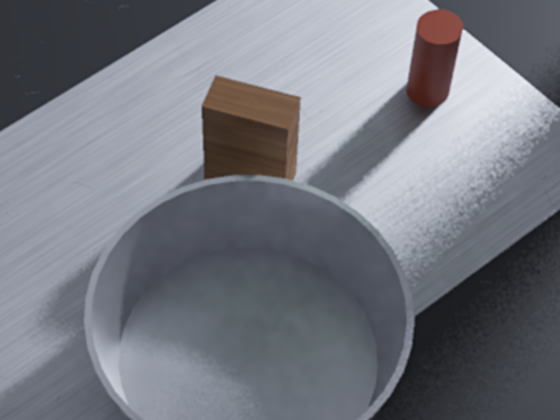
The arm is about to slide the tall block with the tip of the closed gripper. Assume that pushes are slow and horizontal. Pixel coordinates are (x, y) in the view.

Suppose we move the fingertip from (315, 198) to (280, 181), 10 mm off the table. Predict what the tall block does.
It slides along with almost no turn.

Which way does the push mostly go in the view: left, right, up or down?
left
